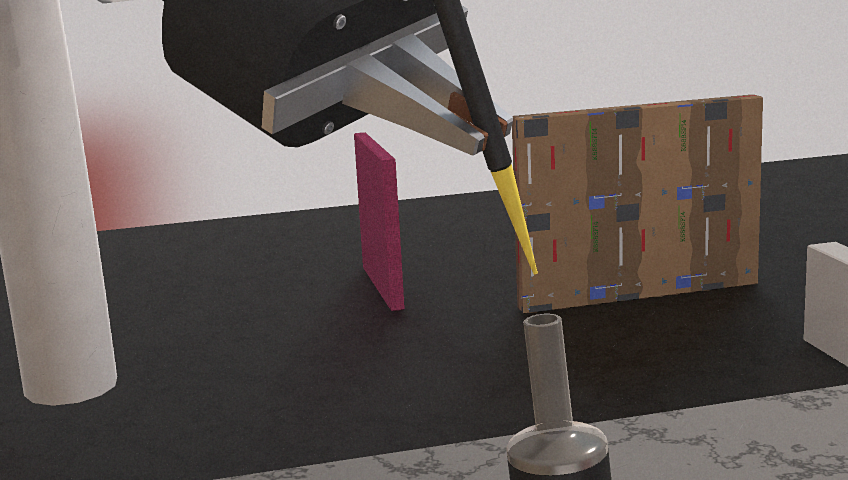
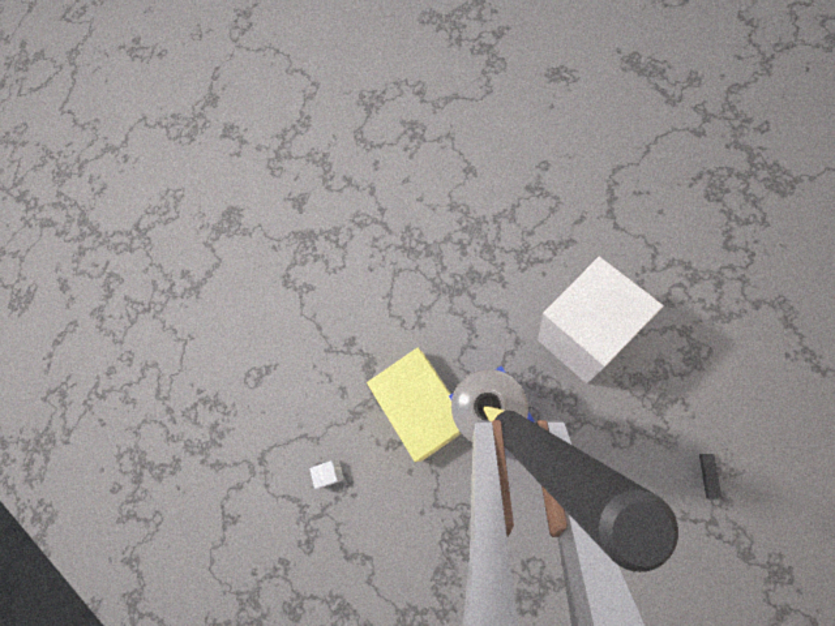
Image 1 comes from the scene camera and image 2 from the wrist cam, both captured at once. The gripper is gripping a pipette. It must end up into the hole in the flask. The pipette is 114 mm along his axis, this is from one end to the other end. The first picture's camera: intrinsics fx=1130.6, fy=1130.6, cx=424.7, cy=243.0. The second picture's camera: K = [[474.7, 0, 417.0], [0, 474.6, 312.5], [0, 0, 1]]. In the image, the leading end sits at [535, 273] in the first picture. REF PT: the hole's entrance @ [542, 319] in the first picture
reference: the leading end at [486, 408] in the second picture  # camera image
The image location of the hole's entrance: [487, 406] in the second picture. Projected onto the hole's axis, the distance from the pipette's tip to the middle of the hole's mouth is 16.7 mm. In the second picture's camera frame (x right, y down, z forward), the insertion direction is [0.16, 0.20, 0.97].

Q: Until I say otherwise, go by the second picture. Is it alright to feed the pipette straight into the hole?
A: No. Swing the pipette's back end 9 deg left and 7 deg up in the image, pivoting on its leading end. Then guide it straight in.
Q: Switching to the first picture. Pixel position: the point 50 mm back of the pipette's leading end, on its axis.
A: [491, 139]
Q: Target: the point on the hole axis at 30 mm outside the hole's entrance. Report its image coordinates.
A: [532, 237]
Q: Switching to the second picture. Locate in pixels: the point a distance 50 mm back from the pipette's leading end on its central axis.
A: [516, 433]
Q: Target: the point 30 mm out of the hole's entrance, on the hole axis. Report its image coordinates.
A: [486, 405]
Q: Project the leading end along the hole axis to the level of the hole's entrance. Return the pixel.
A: [487, 409]
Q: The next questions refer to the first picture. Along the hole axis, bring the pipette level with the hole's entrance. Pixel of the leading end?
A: [540, 319]
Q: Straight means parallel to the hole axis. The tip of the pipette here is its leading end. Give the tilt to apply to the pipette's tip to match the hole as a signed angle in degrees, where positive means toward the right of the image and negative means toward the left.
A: -11°
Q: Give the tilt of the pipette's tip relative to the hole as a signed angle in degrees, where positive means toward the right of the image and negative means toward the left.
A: +11°
